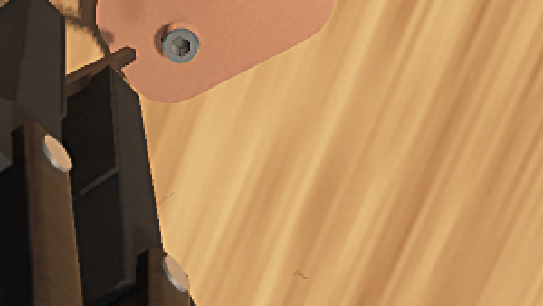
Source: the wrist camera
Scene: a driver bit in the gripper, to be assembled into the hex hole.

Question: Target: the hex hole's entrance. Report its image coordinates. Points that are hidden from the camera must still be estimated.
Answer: (180, 47)
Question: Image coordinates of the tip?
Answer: (128, 54)
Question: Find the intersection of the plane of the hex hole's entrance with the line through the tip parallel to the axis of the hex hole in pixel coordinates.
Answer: (129, 42)
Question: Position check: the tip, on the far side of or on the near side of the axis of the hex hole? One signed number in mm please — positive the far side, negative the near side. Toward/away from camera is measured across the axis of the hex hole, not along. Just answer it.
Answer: -0.2
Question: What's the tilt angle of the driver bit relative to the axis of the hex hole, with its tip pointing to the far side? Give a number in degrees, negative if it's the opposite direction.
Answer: 14
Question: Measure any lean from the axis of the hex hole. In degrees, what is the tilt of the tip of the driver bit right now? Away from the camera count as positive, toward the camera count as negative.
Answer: +14°
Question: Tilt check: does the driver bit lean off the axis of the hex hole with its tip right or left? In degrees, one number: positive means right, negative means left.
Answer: 8
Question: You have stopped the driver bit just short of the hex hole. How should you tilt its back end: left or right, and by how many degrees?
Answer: Right, 8°
